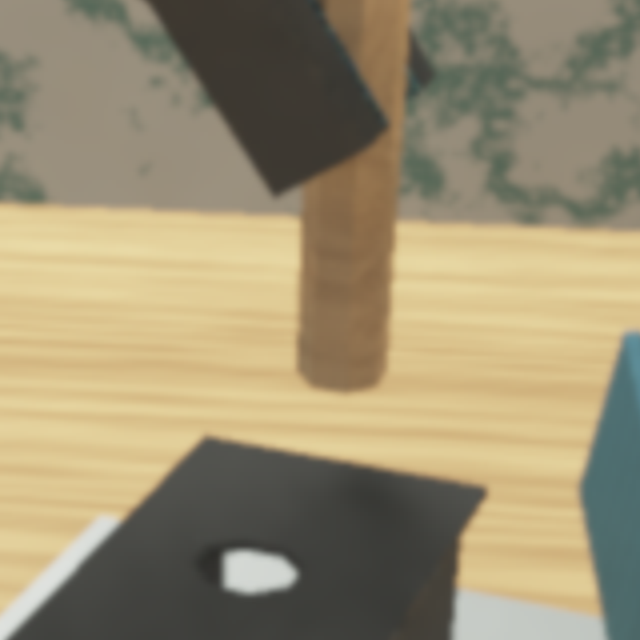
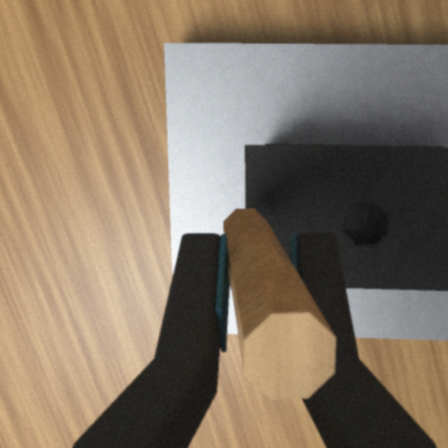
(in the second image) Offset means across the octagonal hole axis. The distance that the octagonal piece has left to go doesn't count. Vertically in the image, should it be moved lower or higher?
Lower
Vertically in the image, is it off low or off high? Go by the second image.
High
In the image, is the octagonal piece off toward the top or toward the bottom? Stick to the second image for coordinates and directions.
Top
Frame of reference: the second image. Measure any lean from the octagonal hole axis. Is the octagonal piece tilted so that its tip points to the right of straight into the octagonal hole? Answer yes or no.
no
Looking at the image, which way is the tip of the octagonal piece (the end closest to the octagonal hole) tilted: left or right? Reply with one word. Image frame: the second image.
left
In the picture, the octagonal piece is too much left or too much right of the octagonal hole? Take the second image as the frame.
Too much left
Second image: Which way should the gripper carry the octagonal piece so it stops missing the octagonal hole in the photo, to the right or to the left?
It should carry it to the right.
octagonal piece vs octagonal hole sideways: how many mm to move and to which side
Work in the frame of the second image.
32.0 mm, right
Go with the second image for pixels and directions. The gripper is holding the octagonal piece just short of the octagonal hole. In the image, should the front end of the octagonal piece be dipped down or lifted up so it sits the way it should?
up
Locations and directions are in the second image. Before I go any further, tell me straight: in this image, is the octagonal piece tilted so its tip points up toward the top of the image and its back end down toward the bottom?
No
